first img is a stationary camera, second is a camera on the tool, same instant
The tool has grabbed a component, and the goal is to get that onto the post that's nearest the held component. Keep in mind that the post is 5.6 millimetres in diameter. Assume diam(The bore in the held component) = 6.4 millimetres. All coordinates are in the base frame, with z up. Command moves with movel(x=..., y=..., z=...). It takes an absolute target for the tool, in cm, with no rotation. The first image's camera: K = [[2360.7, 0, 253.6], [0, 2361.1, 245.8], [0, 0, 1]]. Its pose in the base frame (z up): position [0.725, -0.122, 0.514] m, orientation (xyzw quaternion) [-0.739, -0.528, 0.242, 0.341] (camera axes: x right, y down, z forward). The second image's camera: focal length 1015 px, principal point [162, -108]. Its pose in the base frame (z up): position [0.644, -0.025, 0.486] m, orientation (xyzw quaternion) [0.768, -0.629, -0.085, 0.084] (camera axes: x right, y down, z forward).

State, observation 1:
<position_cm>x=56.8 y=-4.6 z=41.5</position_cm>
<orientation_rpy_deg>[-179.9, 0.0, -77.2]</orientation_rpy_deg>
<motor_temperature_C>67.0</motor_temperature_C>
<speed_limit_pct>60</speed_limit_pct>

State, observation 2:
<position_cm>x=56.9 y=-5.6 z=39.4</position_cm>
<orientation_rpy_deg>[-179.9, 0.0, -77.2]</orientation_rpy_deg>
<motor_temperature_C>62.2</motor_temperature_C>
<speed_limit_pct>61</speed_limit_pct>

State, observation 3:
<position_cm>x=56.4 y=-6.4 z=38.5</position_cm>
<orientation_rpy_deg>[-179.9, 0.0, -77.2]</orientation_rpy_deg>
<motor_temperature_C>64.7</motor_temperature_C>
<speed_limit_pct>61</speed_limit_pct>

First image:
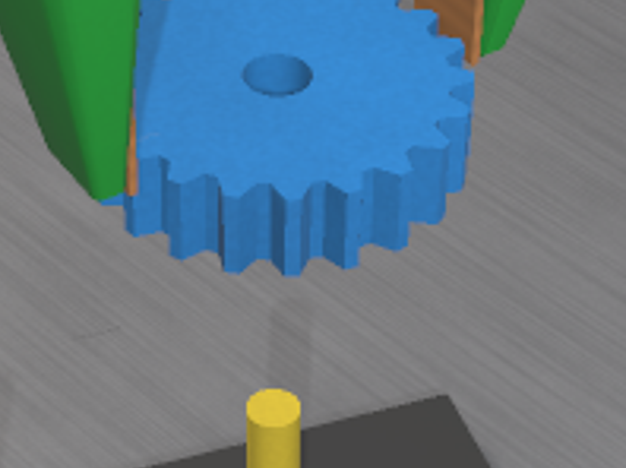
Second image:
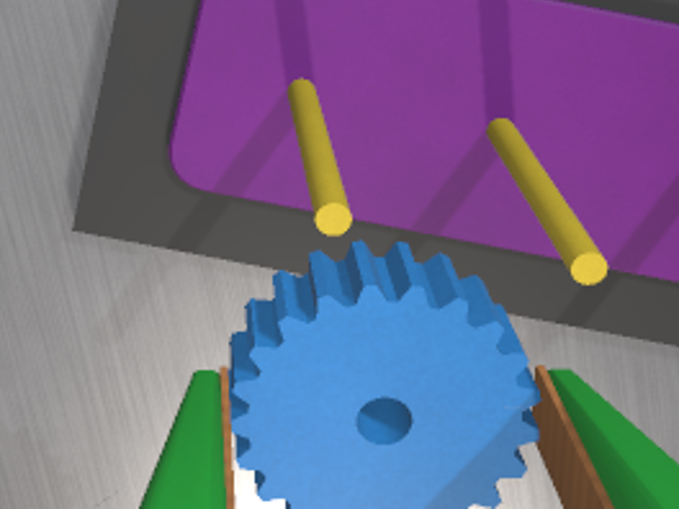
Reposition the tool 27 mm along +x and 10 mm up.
movel(x=59.1, y=-6.4, z=39.5)
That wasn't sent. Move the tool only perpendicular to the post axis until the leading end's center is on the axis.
movel(x=56.4, y=-6.4, z=38.5)
